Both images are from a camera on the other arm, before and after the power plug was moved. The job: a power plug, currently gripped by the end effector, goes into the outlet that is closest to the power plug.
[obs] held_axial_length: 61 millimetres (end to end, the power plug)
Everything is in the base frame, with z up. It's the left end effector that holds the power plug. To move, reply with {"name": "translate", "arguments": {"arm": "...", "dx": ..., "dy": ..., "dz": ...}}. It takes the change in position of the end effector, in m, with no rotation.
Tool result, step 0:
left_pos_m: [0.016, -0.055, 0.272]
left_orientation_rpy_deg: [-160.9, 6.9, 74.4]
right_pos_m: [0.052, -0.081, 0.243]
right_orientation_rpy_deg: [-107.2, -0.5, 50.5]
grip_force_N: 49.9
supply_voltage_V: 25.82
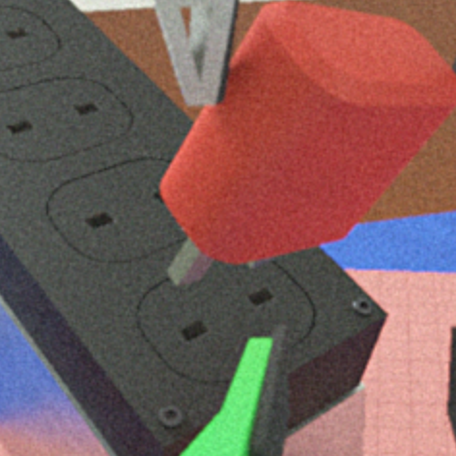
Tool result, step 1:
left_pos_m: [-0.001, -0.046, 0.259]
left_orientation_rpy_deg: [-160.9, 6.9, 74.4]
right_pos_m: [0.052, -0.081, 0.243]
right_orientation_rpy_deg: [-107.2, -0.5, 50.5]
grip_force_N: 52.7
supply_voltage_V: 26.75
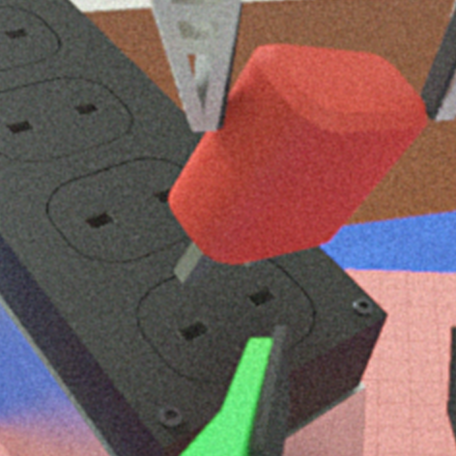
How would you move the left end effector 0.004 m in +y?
{"name": "translate", "arguments": {"arm": "left", "dx": 0.000, "dy": 0.004, "dz": 0.000}}

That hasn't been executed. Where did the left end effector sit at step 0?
[0.016, -0.055, 0.272]
